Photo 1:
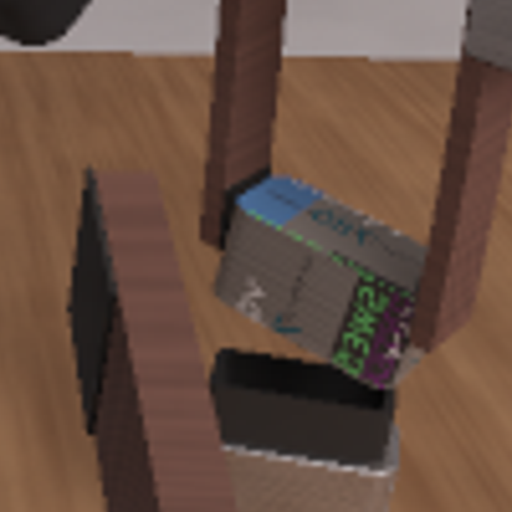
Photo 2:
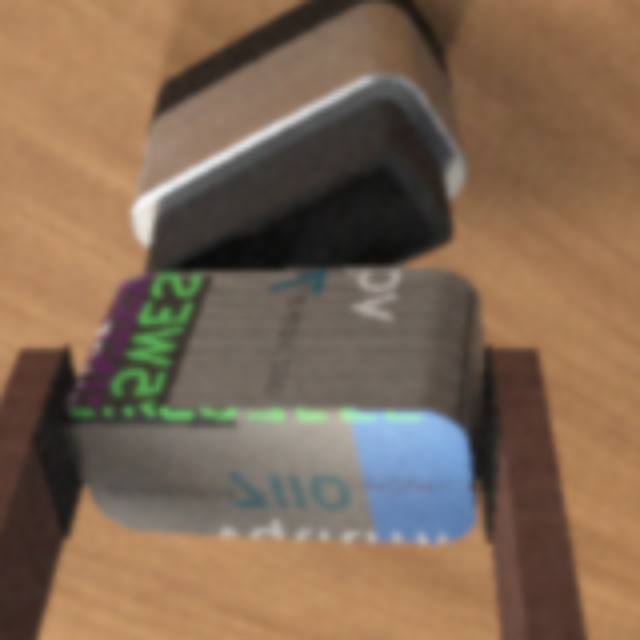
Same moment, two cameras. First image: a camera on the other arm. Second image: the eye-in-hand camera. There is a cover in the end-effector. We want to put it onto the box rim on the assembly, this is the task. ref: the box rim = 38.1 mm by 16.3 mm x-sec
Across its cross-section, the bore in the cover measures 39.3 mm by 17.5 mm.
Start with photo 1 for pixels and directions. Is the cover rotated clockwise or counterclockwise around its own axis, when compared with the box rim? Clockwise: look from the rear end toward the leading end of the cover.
Clockwise

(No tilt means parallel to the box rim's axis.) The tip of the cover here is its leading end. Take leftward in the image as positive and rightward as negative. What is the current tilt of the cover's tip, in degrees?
9.0°

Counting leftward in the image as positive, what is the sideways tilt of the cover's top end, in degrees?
-9.0°

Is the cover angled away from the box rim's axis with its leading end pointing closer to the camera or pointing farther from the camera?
Farther

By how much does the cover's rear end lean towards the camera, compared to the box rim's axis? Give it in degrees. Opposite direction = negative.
5.3

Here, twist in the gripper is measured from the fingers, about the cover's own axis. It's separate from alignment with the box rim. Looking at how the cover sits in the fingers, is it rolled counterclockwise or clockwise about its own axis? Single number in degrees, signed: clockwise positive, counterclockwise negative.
-7.2

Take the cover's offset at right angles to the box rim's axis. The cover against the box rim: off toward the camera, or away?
away
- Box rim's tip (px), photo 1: (304, 379)
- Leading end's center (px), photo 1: (317, 322)
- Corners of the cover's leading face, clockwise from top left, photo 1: (202, 292), (253, 256), (428, 351), (386, 396)
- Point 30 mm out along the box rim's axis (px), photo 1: (326, 245)
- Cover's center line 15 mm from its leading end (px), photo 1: (338, 260)
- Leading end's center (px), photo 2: (300, 338)
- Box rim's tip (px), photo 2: (295, 258)
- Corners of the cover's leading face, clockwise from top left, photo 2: (106, 273), (478, 266), (489, 401), (155, 399)
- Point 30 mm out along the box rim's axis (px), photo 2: (294, 444)
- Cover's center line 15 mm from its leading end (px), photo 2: (275, 435)
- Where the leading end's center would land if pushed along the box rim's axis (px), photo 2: (300, 271)
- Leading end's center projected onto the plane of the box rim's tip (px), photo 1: (308, 374)
